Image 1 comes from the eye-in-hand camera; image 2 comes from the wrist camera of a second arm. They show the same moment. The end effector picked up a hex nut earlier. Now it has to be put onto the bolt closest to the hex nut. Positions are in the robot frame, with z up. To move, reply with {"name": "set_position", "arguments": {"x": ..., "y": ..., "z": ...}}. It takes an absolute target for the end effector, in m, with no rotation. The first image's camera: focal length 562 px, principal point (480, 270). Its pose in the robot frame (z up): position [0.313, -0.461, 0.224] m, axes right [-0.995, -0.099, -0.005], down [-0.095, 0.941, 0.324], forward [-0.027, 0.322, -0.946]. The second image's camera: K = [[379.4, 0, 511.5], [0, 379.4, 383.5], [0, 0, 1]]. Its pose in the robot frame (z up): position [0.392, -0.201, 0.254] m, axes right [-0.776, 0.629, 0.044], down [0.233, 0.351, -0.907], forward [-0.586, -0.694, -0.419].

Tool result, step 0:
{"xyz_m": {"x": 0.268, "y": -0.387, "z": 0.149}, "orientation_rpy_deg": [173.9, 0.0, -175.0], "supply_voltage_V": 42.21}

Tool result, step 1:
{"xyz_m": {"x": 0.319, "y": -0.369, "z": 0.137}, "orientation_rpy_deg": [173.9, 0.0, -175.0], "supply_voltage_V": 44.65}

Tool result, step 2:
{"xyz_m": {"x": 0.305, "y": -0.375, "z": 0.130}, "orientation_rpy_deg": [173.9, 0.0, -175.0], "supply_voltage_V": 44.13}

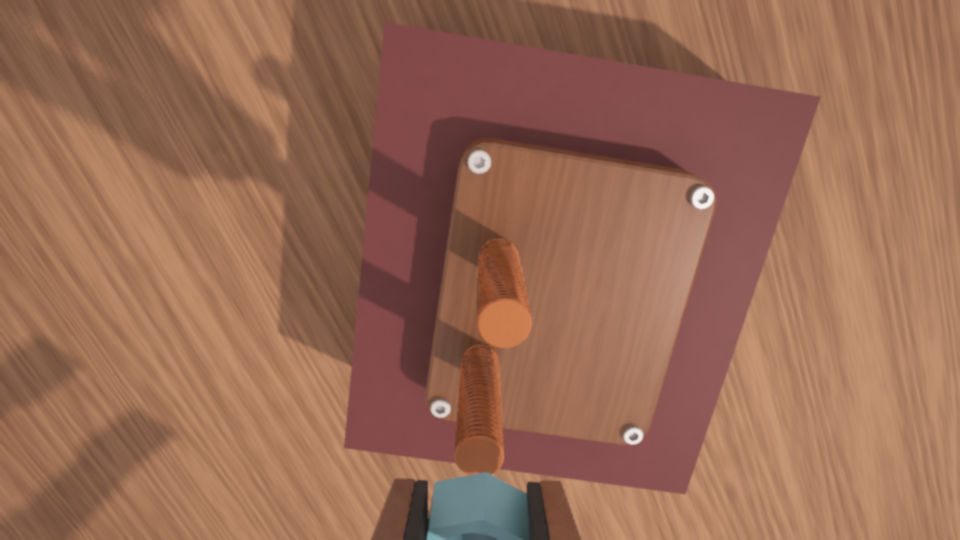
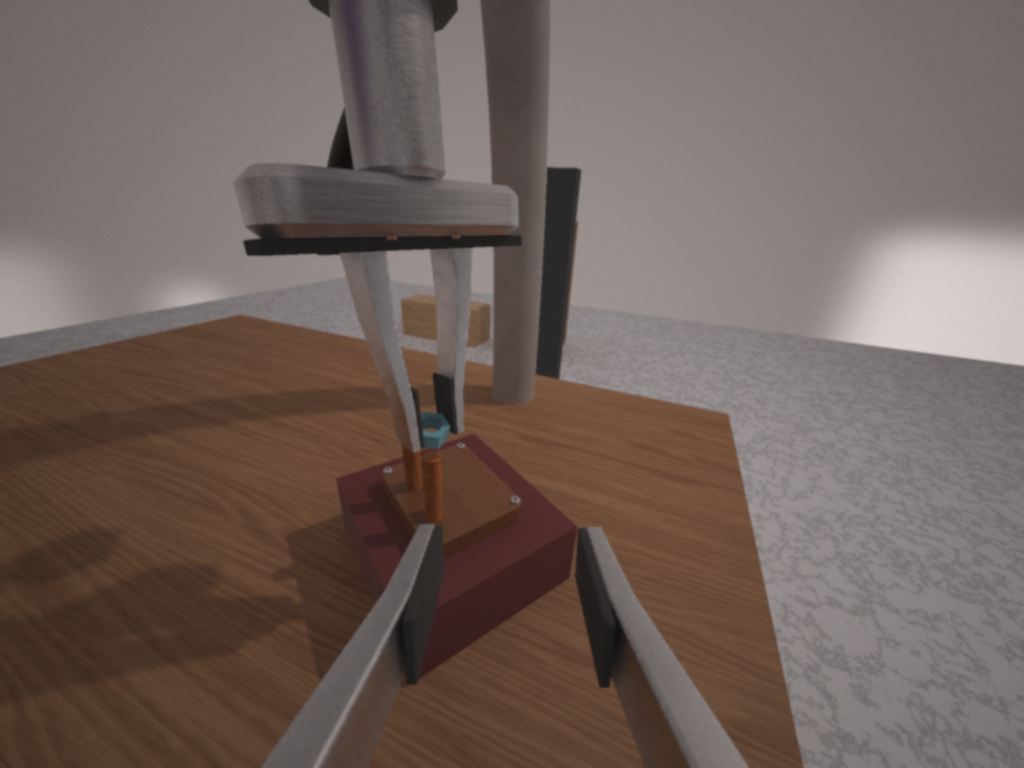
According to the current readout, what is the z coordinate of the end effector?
0.130 m

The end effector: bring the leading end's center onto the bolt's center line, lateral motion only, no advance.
{"name": "set_position", "arguments": {"x": 0.305, "y": -0.375, "z": 0.130}}
